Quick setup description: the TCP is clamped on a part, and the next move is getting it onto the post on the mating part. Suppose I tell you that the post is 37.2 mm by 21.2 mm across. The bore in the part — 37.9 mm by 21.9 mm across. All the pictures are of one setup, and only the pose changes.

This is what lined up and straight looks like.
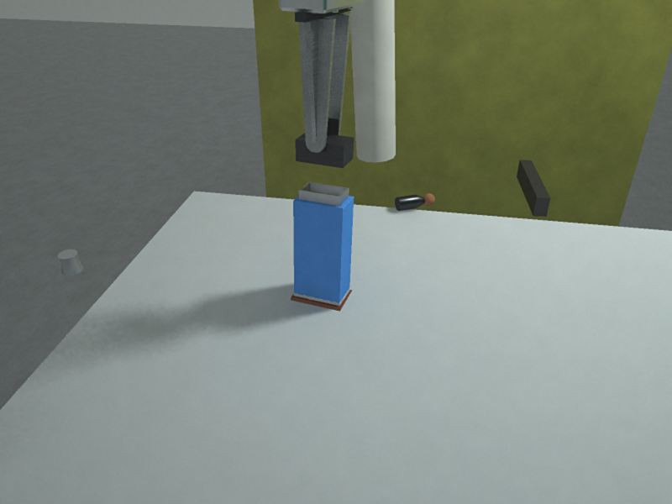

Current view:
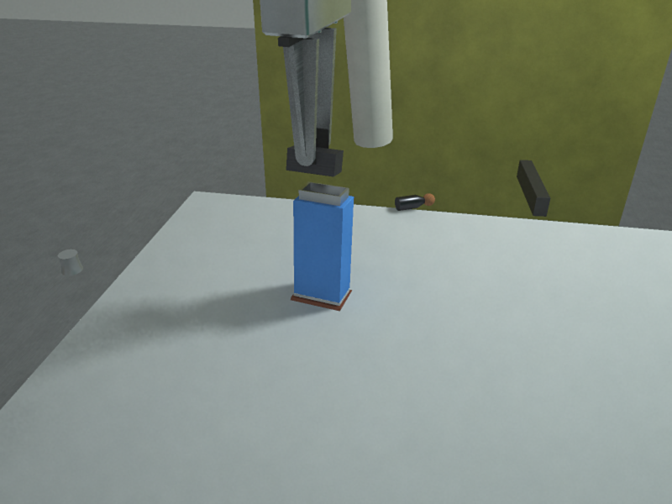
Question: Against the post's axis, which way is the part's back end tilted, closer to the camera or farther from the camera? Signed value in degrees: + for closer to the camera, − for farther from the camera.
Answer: -9.5
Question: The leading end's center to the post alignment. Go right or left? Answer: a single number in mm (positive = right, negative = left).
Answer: 8.6
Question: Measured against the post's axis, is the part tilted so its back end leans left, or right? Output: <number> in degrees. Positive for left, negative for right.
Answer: -3.8
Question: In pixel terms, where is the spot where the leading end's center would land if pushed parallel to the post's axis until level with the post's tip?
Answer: (314, 187)
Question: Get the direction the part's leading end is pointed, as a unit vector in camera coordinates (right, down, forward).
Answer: [-0.09, 0.95, 0.31]

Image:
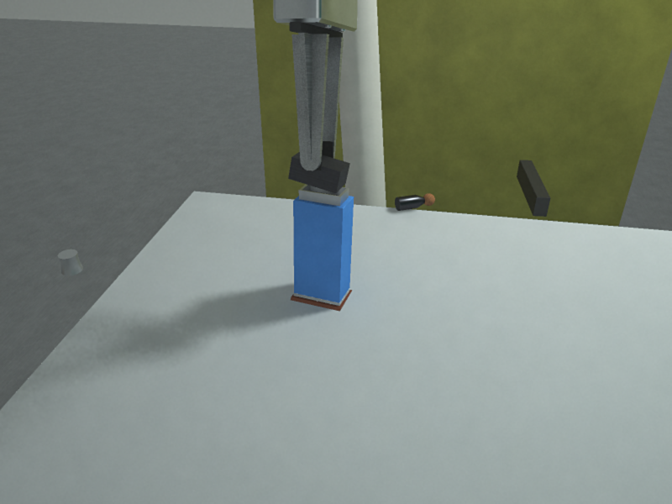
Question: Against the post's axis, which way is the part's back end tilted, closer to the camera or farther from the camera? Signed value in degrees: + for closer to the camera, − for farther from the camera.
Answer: 0.6
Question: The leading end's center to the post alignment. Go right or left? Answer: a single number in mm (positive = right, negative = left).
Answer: 5.7
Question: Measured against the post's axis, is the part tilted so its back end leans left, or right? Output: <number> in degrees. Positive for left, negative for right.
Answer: -9.3
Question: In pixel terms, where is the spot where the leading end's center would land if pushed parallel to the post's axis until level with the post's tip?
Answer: (317, 195)
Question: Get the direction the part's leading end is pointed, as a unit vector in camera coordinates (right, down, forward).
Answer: [-0.19, 0.86, 0.47]

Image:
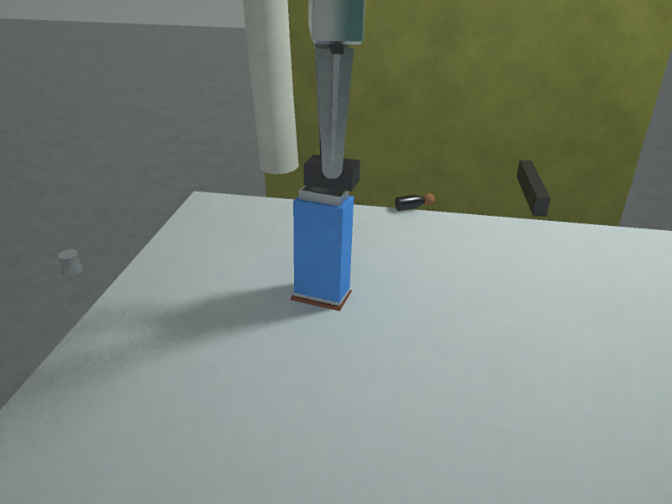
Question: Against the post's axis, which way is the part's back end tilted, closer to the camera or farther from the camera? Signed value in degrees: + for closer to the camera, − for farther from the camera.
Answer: 0.0
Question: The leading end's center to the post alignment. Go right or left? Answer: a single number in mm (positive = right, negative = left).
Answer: -6.4
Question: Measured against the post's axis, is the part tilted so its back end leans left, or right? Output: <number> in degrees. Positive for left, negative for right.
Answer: 0.0
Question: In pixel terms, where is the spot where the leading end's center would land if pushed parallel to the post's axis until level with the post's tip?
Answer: (331, 190)
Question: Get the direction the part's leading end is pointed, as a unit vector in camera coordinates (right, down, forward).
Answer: [-0.03, 0.88, 0.47]

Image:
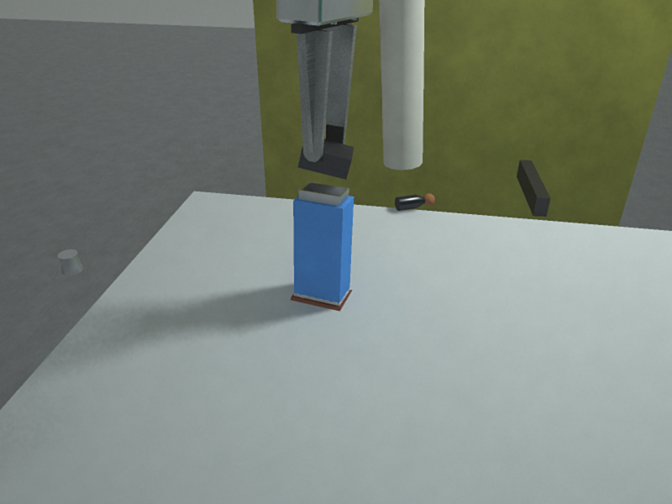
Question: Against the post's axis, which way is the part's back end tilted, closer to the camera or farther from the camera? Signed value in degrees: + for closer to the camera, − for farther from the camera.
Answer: 8.8
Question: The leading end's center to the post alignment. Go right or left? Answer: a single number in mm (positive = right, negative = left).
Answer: 0.6
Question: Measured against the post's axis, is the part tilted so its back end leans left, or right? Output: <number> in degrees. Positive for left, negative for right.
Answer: -11.3
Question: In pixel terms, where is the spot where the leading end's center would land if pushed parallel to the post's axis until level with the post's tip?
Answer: (323, 186)
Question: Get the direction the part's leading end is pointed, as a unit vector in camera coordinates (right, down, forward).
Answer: [-0.22, 0.78, 0.58]
